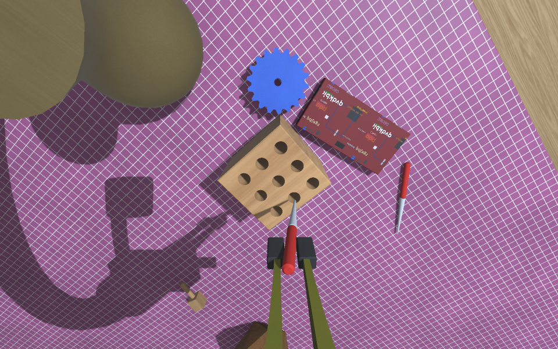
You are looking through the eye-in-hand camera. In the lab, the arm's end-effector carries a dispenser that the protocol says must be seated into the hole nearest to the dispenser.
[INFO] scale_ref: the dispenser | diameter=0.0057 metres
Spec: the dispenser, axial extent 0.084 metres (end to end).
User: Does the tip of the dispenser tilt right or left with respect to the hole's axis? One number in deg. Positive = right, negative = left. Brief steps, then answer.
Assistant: Tip at [294, 200]
50 mm back along its center line: [291, 232]
If it were straight, that would be at [299, 240]
The difference has a component of 6.8 px left
At about 1.75 px/mm, that's 6.8 / 1.75 = 3.9 mm
Its back end leans asin(3.9 / 50) = 4° that way, so its tip points right
Answer: 4
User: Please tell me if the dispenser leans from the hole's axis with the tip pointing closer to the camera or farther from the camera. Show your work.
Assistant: If it were straight, the dispenser would be seen about 27° from end-on
It's seen about 21° from end-on
Its back end leans 27 - 21 = 6° closer to the camera, so its tip points farther from the camera
Answer: Farther
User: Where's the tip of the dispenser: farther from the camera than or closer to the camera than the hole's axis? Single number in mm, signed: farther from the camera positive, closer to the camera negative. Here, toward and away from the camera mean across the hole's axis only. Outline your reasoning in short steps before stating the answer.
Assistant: Tip at [294, 200], hole at [294, 197]
Gap along the axis ≈ 8.5 mm
Pushed straight in, it lands at [294, 195]
Its miss has a component of 2.0 px closer to the camera
Scale that way ≈ 1.13 px/mm
Offset = 2.0 / 1.13 = 1.8 mm
Answer: -1.8
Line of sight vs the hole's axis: 27°
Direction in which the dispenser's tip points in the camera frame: [0.12, -0.26, 0.96]
